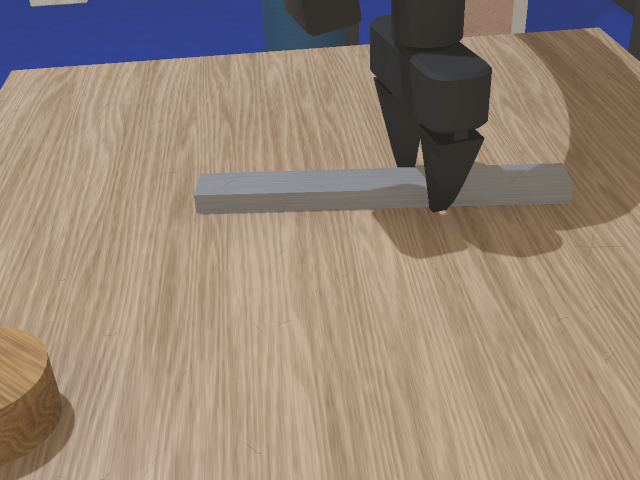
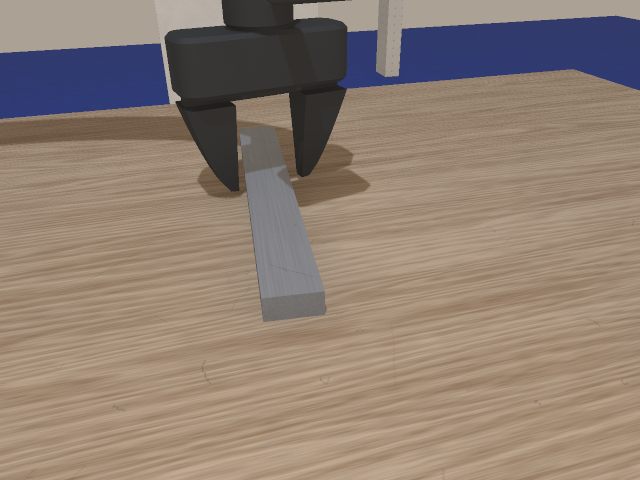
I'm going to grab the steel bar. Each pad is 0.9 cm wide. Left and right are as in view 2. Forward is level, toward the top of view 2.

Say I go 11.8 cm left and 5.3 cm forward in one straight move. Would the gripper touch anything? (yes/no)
yes
